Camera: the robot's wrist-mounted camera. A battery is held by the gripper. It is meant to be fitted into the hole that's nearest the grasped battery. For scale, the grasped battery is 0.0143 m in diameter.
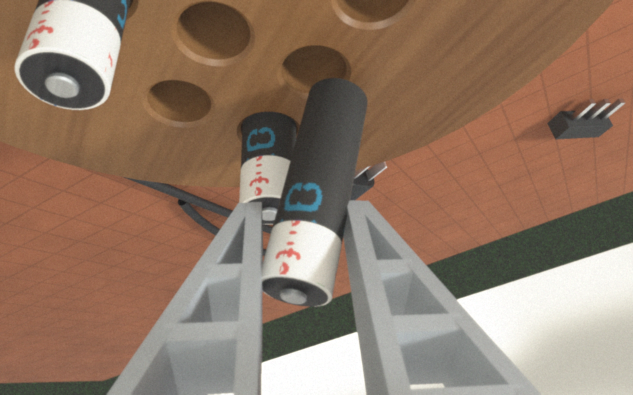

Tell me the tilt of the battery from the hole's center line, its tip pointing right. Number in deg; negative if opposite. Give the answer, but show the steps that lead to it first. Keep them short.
Tip at (338, 98)
50 mm back along its center line: (294, 293)
If it were straight, that would be at (355, 298)
The difference has a component of 60.9 px left
At about 5.32 px/mm, that's 60.9 / 5.32 = 11.4 mm
Its tail end leans asin(11.4 / 50) = 13° that way, so its tip points right
Final answer: 13
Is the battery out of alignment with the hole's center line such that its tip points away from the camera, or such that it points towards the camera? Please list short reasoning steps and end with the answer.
If it were straight, the battery would be seen about 48° from end-on
It's seen about 47° from end-on
Its tail end leans 48 - 47 = 1° towards the camera, so its tip points away from the camera
Final answer: away
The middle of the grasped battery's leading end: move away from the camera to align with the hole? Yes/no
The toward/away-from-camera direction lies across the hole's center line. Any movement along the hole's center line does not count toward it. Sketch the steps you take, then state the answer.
Tip at (338, 98), hole at (314, 74)
Gap along the axis ≈ 2.6 mm
Pushed straight in, it lands at (337, 90)
Its miss has a component of 18.6 px away from the camera
Scale that way ≈ 3.0 px/mm
Offset = 18.6 / 3.0 = 6.2 mm
Final answer: no
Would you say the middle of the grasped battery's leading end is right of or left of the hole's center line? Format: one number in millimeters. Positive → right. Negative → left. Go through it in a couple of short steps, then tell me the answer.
Tip at (338, 98), hole at (314, 74)
Gap along the axis ≈ 2.6 mm
Pushed straight in, it lands at (337, 90)
Its miss has a component of 22.1 px right
Scale that way ≈ 4.22 px/mm
Offset = 22.1 / 4.22 = 5.2 mm
Final answer: 5.2
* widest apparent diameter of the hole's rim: 66 px
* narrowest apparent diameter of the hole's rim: 48 px
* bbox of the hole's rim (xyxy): [281, 49, 346, 96]
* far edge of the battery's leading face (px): (338, 118)
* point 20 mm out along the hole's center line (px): (318, 142)
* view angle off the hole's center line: 45°
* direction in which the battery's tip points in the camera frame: [0.19, -0.83, 0.53]
